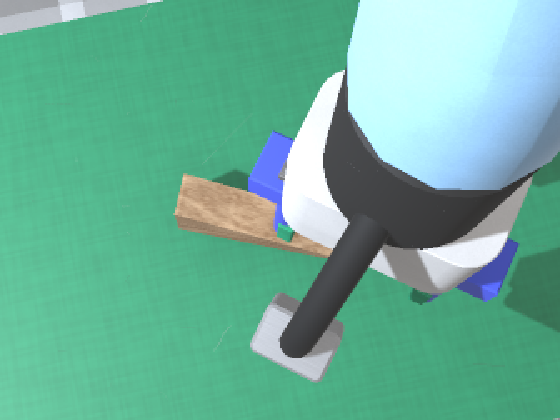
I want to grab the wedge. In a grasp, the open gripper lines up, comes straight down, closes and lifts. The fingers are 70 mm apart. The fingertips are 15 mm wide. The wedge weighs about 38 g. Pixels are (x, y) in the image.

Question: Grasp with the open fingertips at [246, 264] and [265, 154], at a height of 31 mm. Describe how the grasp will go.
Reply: The fingers miss it, and close on air.
